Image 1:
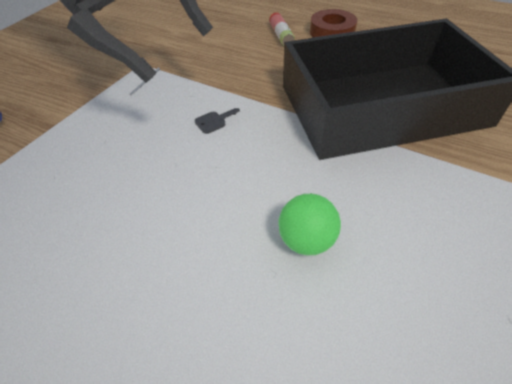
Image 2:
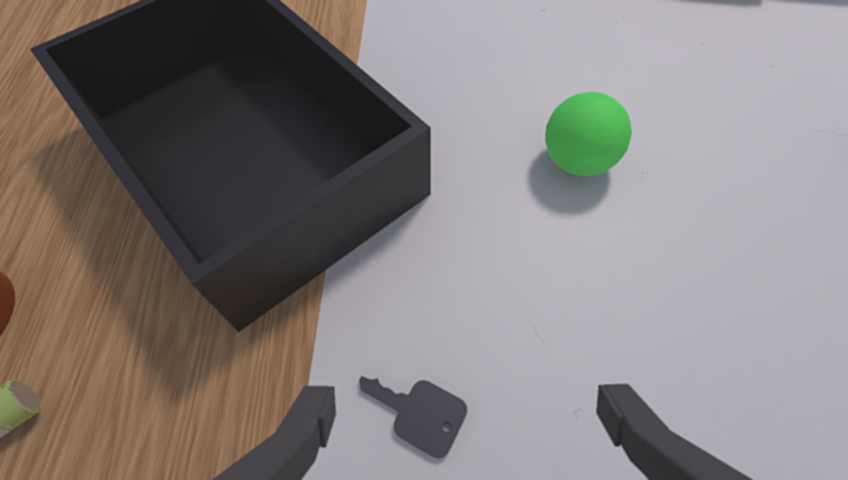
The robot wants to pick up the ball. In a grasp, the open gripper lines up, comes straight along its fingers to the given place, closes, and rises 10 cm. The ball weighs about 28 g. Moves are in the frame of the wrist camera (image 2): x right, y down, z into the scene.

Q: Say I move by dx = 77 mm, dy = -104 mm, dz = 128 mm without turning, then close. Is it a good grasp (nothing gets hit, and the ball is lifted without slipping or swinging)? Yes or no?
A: Yes

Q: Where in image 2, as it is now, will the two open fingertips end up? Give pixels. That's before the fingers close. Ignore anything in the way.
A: (518, 135) and (655, 133)

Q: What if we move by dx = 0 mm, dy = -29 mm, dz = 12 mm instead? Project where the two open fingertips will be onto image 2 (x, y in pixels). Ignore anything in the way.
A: (342, 295) and (583, 293)

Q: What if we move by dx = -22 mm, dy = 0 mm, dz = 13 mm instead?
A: (272, 386) and (510, 384)

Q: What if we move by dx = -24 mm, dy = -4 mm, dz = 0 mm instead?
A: (251, 385) and (511, 383)

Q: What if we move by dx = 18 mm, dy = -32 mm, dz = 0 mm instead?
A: (397, 289) and (658, 287)
